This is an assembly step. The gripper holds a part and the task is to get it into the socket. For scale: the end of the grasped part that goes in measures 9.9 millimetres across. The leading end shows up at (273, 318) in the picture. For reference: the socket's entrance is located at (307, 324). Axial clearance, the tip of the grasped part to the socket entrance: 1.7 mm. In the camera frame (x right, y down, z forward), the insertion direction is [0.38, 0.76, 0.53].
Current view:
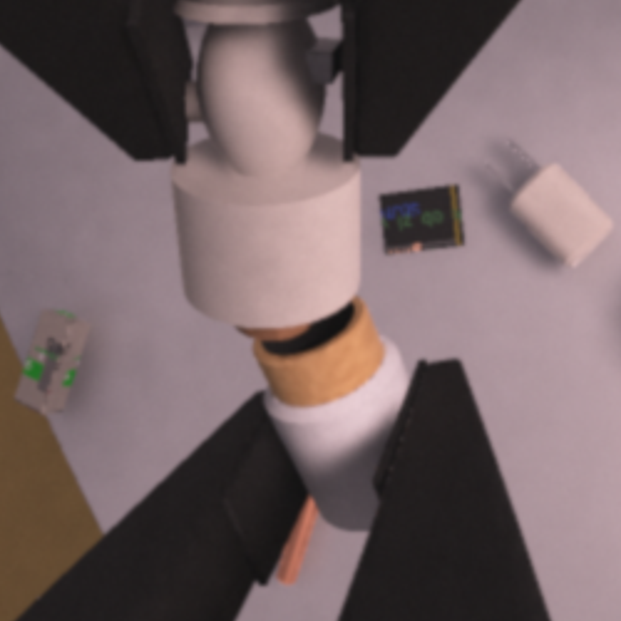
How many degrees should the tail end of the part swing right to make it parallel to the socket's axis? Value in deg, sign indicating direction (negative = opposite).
-19

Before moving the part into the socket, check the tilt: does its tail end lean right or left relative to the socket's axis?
Right

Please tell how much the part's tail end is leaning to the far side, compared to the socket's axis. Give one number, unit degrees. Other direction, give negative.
-8

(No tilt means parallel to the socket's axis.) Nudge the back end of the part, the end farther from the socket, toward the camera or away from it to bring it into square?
Away from it

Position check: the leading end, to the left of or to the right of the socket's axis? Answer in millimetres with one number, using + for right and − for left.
-3

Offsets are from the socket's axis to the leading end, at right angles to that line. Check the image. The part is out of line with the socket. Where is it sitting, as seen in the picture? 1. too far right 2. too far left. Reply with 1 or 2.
2

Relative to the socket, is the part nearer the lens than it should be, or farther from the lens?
Farther

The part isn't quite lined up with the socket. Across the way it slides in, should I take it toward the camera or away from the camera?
toward

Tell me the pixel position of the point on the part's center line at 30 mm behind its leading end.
(260, 77)

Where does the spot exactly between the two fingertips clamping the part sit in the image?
(266, 109)

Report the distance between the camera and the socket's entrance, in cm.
11.4 cm

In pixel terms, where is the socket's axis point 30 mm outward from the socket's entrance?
(202, 97)

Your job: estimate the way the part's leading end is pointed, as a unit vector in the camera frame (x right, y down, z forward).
[0.04, 0.78, 0.63]

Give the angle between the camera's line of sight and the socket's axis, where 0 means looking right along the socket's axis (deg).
62 deg

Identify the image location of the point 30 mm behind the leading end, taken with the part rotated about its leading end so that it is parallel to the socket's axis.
(165, 93)

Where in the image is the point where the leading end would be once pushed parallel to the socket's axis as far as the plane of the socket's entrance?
(278, 329)

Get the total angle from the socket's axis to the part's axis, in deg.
20 deg
